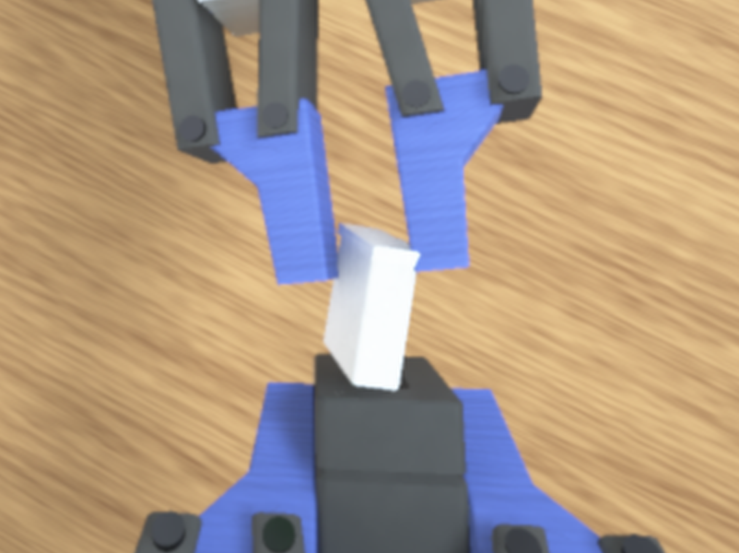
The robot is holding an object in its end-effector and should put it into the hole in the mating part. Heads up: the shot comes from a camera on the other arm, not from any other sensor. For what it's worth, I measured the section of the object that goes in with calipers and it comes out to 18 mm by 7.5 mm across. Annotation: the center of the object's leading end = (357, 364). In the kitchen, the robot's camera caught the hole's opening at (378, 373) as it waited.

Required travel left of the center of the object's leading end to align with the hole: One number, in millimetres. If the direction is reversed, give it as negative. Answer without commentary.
-3.4
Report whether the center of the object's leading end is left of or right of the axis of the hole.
Left
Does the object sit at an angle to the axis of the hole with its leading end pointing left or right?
Left
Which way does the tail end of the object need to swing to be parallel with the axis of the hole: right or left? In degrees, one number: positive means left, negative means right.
10
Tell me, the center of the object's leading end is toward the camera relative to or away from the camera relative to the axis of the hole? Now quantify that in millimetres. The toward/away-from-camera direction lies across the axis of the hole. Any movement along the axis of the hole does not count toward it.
Toward, 5.0 mm
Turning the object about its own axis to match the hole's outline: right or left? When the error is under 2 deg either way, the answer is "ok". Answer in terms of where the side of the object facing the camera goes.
Left
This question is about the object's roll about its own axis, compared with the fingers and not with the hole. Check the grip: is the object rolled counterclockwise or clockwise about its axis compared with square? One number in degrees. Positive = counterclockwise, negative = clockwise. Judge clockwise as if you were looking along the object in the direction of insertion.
24
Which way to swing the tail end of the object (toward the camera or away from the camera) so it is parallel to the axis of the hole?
Away
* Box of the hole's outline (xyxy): [350, 361, 411, 389]
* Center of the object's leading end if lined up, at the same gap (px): (378, 359)
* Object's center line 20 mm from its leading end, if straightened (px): (355, 239)
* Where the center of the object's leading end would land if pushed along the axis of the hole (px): (358, 380)
